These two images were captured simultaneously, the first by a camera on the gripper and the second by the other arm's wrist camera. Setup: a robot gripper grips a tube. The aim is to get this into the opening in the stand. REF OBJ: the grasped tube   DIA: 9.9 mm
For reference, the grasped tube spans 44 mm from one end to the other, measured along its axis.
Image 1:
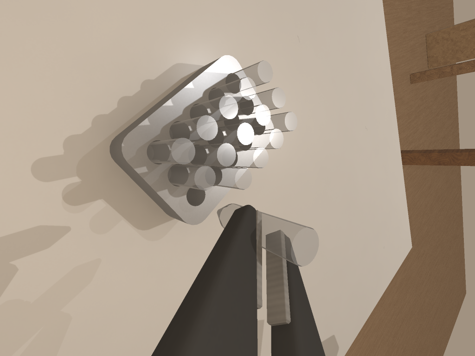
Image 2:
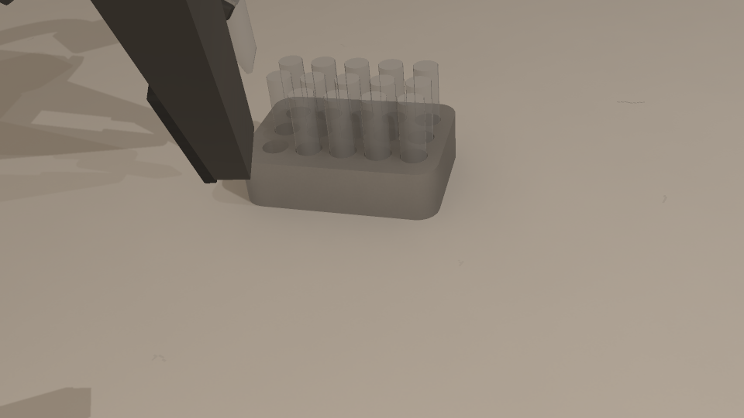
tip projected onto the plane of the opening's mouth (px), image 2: (262, 141)
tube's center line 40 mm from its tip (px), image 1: (293, 242)
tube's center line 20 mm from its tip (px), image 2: (236, 21)
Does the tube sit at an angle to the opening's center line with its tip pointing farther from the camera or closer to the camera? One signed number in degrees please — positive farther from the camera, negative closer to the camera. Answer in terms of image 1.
5
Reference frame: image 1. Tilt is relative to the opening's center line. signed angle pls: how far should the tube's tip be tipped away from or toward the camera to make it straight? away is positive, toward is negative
-5°
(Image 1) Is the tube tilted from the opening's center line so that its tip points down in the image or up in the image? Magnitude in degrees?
up, 3°
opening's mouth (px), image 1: (196, 195)
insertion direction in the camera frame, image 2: [0.08, 0.81, 0.58]
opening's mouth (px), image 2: (275, 146)
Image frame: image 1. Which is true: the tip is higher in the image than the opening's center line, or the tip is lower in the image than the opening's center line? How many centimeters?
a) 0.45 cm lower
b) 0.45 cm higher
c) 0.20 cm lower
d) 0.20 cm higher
a
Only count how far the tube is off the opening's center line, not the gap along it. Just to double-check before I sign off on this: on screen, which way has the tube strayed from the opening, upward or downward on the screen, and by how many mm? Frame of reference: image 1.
Downward, 4.5 mm
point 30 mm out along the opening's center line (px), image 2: (263, 78)
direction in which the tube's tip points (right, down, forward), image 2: [0.15, 0.84, 0.52]
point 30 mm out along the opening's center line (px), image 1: (232, 203)
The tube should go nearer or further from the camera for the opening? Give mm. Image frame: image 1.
Further, 5.9 mm.
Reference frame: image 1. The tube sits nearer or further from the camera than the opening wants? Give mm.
Nearer, 5.9 mm.
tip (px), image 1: (219, 212)
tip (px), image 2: (249, 72)
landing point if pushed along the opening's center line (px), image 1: (183, 201)
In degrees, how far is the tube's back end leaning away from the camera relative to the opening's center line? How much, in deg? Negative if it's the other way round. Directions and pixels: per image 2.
5
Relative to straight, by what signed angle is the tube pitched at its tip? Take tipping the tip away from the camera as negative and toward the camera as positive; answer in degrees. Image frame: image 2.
+5°
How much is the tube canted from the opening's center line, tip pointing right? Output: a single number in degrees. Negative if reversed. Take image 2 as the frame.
3
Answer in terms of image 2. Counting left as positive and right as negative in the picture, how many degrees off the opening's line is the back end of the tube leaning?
3°
